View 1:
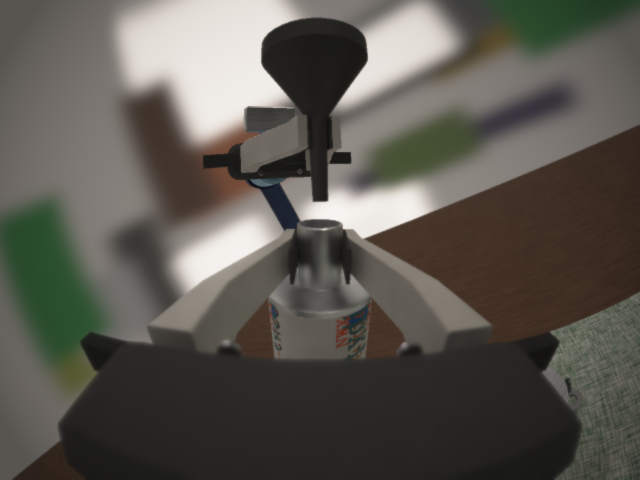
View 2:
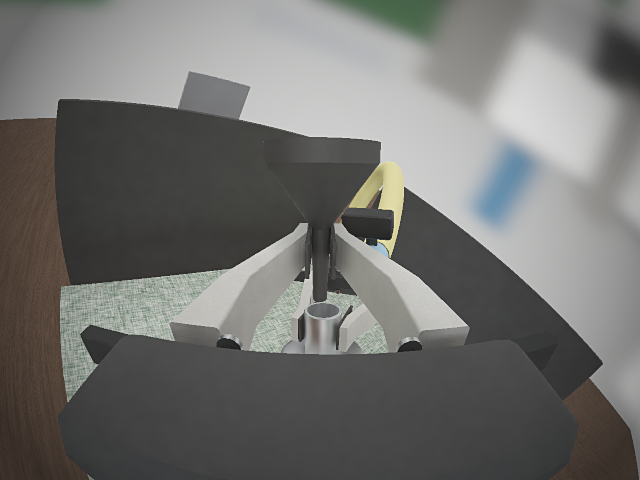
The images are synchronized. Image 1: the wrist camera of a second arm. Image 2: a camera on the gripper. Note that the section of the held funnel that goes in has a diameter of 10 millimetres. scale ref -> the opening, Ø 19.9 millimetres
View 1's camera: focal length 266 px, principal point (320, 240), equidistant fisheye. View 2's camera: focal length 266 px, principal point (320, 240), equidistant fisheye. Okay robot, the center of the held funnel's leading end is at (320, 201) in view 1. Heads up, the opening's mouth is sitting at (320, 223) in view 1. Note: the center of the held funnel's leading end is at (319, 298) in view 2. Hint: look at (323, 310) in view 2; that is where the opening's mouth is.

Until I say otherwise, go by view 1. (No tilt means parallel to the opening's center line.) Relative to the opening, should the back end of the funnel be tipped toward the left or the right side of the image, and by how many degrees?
Toward the right side, 2 degrees

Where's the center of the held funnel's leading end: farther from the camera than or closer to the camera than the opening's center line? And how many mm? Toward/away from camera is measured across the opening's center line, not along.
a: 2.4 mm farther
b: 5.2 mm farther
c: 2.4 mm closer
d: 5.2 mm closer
b

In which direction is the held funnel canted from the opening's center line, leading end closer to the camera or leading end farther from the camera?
Closer
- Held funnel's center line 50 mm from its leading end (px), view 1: (316, 106)
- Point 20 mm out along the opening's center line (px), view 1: (320, 183)
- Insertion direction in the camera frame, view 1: [0.00, 0.96, 0.28]
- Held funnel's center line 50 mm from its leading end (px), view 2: (321, 213)
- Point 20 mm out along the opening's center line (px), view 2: (323, 279)
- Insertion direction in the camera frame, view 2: [-0.01, 0.98, 0.21]
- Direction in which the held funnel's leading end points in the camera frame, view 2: [-0.01, 0.95, 0.32]
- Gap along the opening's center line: 10.1 mm
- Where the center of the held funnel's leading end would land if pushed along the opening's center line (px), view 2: (319, 313)
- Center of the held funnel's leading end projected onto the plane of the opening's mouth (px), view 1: (320, 221)

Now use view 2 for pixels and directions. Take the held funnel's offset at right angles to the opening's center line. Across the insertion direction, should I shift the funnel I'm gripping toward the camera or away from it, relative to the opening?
I should shift it away from the camera.

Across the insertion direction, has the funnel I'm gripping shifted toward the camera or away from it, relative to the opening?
It has shifted toward the camera.
